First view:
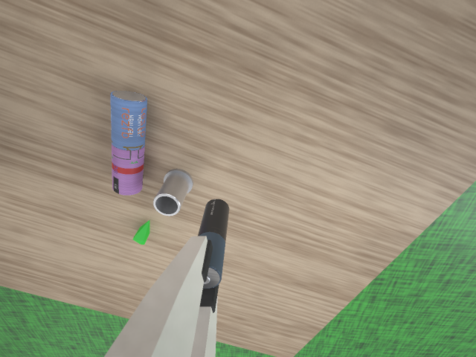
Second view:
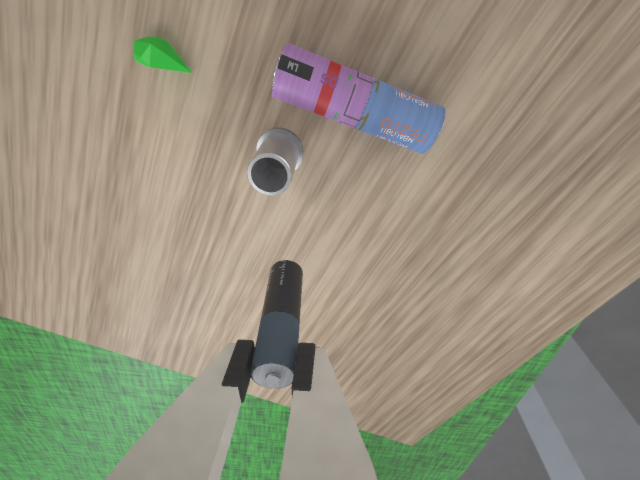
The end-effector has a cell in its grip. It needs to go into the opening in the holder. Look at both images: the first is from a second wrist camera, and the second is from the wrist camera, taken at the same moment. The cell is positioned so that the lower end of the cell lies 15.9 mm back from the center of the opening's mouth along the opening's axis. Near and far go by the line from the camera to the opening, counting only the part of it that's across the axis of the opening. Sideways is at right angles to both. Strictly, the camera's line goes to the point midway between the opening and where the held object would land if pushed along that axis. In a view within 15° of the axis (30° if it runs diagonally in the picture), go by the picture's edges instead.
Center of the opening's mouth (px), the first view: (166, 205)

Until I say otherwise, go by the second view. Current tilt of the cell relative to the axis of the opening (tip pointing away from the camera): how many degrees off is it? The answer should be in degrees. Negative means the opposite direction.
-1
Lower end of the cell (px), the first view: (217, 208)
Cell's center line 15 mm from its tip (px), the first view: (214, 224)
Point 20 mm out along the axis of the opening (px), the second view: (259, 196)
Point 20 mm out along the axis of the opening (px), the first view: (156, 225)

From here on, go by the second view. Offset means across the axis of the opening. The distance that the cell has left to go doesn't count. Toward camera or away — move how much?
34.0 mm toward the camera.

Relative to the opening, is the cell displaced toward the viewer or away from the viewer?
Away from the viewer
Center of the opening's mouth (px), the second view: (269, 175)
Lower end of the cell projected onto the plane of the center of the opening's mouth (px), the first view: (220, 193)
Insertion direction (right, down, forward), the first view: [0.06, -0.50, 0.86]
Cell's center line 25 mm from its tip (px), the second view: (281, 315)
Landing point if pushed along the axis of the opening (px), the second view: (290, 251)
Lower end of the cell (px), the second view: (286, 272)

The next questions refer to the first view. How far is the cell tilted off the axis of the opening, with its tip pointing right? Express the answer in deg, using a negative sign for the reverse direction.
0
